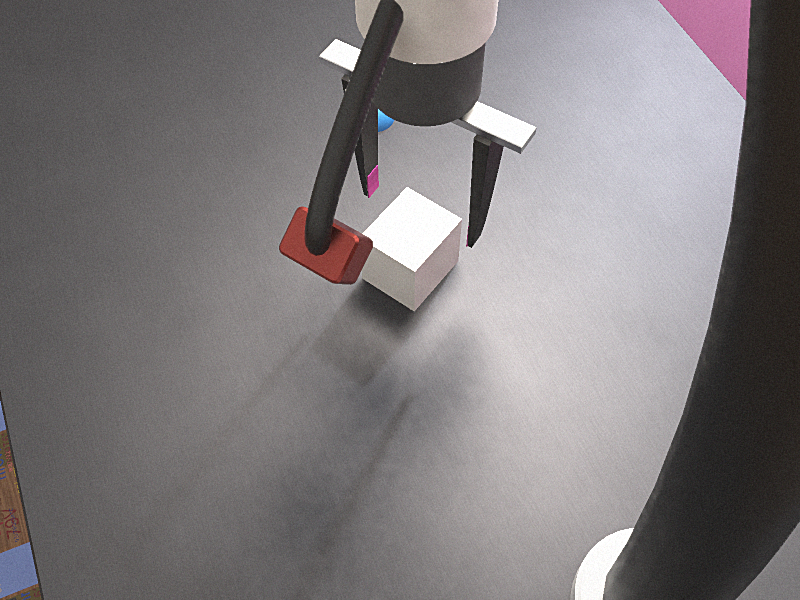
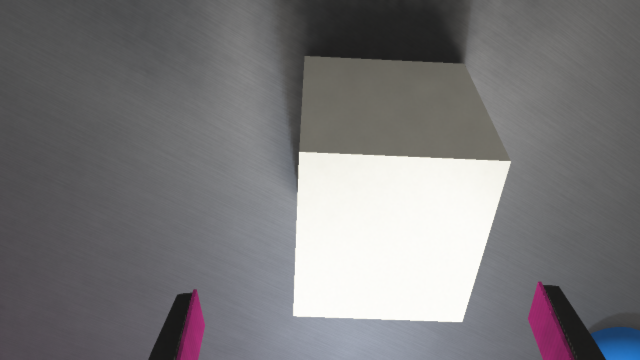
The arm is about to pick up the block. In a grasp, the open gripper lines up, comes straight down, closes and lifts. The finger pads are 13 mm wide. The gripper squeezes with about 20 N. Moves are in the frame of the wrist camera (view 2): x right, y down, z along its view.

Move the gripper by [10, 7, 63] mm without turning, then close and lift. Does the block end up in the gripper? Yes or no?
No

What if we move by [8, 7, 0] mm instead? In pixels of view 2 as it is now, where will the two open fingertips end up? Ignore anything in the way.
[234, 337] and [566, 330]

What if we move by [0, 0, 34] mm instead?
[225, 281] and [488, 275]

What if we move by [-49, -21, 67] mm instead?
[102, 204] and [320, 198]
